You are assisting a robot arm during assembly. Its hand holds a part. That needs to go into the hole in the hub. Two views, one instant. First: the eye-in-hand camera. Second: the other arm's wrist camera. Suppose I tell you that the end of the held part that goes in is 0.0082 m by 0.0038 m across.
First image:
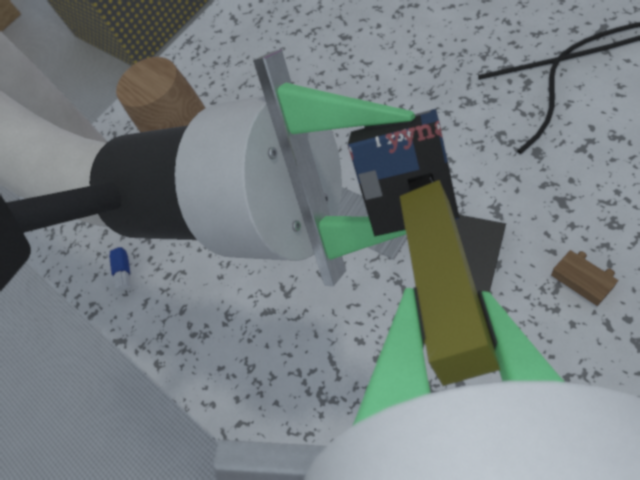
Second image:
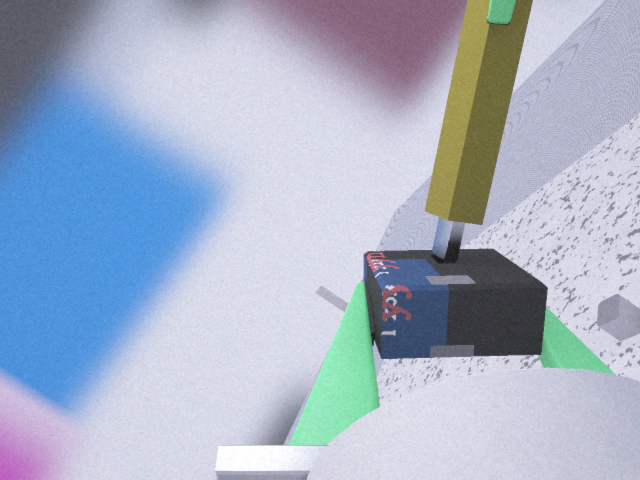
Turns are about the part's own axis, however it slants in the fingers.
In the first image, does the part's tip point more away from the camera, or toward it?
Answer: away
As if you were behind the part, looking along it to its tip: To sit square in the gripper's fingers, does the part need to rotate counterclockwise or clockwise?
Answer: clockwise
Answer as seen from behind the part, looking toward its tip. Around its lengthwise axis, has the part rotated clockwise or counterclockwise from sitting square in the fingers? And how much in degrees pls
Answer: counterclockwise, 30.1°
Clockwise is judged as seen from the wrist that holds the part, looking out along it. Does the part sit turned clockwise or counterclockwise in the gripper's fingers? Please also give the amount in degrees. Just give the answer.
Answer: counterclockwise, 30.1°
